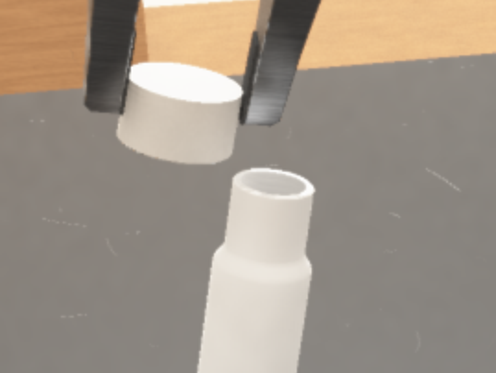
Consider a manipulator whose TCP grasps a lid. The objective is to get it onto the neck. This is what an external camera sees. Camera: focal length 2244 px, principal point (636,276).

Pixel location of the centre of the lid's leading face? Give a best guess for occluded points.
(174,143)
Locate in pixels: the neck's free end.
(273,183)
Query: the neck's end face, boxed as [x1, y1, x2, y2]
[233, 168, 314, 198]
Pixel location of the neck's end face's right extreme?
(314,188)
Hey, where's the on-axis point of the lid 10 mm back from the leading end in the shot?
(183,89)
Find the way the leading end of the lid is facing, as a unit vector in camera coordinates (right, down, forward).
[-0.23, 0.91, 0.34]
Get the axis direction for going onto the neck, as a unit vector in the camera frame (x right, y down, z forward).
[-0.19, 0.91, 0.36]
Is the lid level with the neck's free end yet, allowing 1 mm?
yes
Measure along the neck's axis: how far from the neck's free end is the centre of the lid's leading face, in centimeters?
0.06 cm
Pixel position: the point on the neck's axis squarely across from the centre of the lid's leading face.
(274,180)
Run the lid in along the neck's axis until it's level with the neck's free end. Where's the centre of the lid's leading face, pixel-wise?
(174,147)
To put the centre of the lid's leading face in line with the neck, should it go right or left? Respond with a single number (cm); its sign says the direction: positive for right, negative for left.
1.75
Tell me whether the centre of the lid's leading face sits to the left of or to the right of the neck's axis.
left
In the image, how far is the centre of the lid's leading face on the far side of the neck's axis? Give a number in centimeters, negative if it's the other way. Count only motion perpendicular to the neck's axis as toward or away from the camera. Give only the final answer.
1.11
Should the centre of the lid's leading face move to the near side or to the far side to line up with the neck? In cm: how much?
1.11 cm to the near side
